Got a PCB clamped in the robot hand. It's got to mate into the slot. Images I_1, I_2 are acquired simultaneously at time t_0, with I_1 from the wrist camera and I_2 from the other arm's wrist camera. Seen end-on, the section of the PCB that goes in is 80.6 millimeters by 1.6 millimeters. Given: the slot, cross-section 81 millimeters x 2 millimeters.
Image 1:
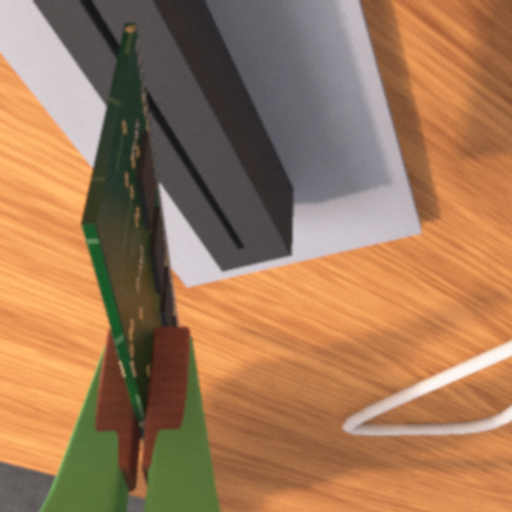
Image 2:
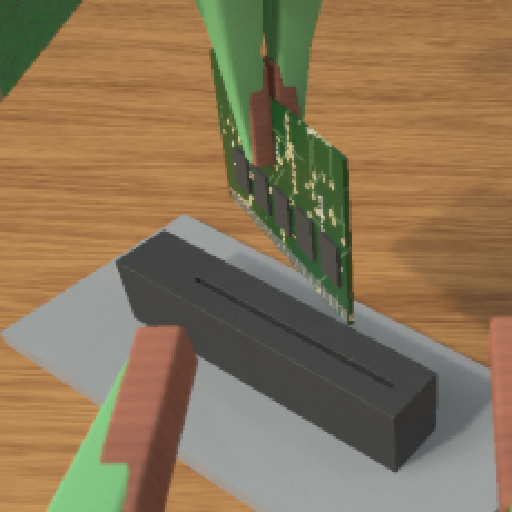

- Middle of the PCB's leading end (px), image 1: [162, 233]
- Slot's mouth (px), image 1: [170, 134]
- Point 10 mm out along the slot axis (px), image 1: [164, 165]
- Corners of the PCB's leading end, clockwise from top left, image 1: [127, 34], [137, 34], [183, 352], [177, 353]
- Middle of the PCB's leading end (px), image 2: [285, 252]
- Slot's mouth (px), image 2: [289, 329]
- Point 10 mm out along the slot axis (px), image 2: [285, 305]
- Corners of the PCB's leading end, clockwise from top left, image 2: [231, 197], [236, 196], [351, 320], [345, 322]
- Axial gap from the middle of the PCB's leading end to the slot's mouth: 29.6 mm
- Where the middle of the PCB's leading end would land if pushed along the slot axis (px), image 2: [296, 326]
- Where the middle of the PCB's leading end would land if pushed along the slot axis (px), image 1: [180, 135]

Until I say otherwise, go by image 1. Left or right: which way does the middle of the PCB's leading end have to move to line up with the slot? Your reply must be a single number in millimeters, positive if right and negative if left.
-2.2

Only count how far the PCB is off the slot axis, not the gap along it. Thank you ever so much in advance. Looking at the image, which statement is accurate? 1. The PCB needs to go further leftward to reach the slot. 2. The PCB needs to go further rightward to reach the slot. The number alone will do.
1

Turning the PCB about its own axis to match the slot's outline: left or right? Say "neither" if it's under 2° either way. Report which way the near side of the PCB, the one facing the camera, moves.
Left

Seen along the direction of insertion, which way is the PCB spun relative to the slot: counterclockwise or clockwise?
It's spun clockwise.

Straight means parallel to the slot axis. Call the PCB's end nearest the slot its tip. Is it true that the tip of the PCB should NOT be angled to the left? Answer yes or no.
yes

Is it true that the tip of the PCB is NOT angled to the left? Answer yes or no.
no

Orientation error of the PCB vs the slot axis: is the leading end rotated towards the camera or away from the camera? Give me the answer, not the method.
Away

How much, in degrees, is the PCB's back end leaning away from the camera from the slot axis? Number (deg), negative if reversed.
-7.2
